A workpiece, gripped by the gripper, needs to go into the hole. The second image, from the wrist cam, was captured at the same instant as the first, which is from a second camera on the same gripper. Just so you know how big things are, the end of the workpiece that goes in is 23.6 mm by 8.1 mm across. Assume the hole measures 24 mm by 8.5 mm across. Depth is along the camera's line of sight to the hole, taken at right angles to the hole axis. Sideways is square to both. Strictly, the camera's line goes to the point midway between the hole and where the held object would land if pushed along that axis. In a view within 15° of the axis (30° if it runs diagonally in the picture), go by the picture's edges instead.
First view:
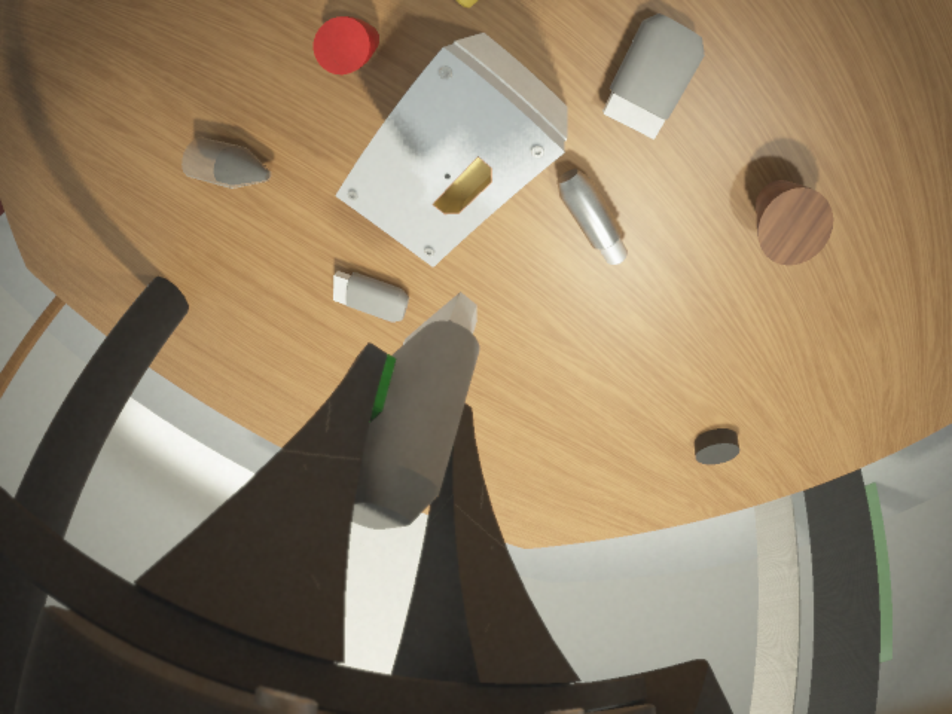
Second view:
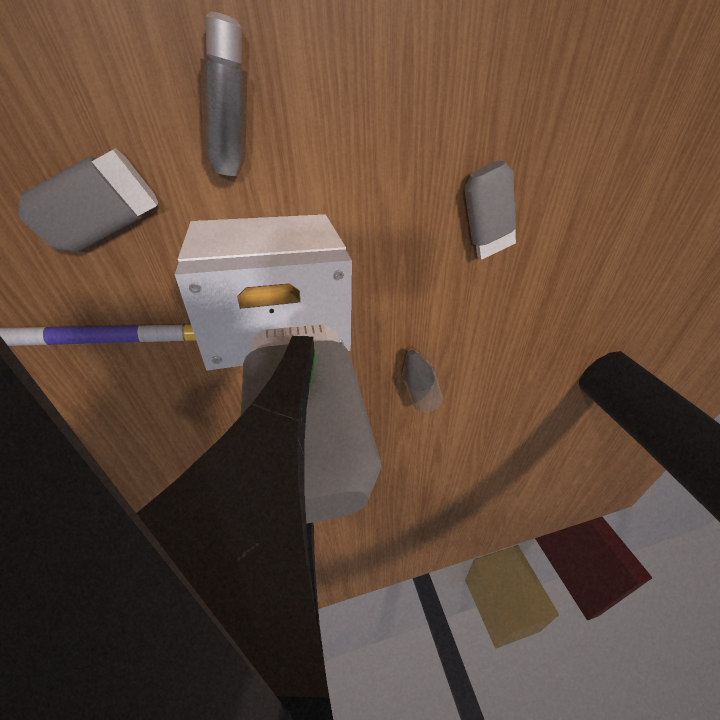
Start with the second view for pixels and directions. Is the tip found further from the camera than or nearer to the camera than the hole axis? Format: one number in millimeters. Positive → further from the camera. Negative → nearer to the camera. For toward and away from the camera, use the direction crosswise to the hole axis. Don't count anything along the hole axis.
-11.9

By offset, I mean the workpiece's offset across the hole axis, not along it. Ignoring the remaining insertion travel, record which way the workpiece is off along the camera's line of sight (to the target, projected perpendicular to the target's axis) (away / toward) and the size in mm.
Toward, 11.9 mm

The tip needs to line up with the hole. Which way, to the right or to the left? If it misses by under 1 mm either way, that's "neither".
Left

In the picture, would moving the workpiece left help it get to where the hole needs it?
Yes

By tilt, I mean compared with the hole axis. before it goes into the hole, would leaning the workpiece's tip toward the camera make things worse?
yes

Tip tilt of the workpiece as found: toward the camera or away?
As found, the tip is tilted 3° toward the camera.

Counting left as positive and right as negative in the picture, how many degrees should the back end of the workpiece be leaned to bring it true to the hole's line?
-3°
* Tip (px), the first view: [443, 326]
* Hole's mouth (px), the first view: [464, 190]
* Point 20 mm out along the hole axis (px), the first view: [448, 220]
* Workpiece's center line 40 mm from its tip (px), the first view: [388, 471]
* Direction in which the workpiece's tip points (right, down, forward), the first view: [0.21, -0.72, 0.67]
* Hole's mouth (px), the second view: [269, 295]
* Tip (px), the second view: [294, 338]
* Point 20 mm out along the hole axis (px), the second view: [272, 321]
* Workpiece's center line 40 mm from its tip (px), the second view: [310, 462]
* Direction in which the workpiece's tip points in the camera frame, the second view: [-0.21, -0.66, 0.72]
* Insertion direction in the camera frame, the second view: [-0.26, -0.61, 0.75]
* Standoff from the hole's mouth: 48.9 mm
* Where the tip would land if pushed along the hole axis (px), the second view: [280, 266]
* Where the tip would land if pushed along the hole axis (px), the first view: [481, 223]

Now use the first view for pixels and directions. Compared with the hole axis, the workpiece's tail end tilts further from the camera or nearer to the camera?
Nearer
